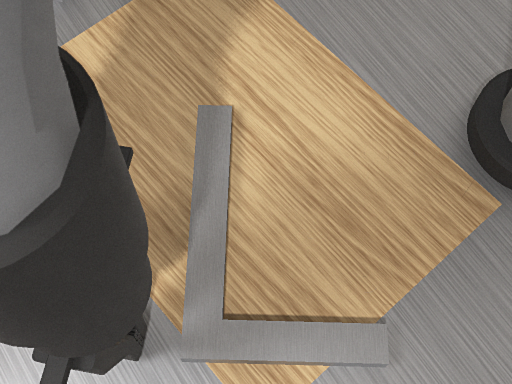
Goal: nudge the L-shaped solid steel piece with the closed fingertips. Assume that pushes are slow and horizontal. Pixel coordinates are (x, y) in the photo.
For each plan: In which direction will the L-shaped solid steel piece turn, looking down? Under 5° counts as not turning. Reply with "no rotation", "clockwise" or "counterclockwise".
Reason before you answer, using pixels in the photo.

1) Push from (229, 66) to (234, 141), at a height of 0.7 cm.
Center of mass: (241, 265)
The line of the push goes through the center of mass.
That leaves almost no lever to turn it.
Answer: no rotation
